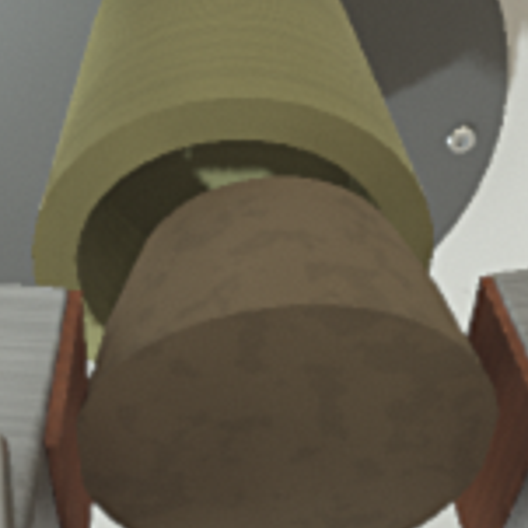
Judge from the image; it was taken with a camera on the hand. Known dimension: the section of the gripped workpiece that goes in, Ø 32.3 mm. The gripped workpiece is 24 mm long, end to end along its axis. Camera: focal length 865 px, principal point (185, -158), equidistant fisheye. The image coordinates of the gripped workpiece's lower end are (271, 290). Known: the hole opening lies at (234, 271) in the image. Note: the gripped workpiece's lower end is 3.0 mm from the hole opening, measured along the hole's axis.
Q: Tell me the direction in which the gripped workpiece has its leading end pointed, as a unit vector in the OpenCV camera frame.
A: [0.02, -0.15, 0.99]
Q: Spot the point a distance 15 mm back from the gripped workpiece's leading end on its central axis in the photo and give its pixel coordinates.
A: (281, 390)
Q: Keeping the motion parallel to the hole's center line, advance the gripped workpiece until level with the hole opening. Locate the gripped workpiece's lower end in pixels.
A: (269, 272)
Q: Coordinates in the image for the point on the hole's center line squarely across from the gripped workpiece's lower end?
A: (235, 289)
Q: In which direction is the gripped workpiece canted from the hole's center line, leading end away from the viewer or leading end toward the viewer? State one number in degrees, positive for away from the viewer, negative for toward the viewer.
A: 2
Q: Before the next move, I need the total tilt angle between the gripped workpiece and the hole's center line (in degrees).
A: 2 degrees
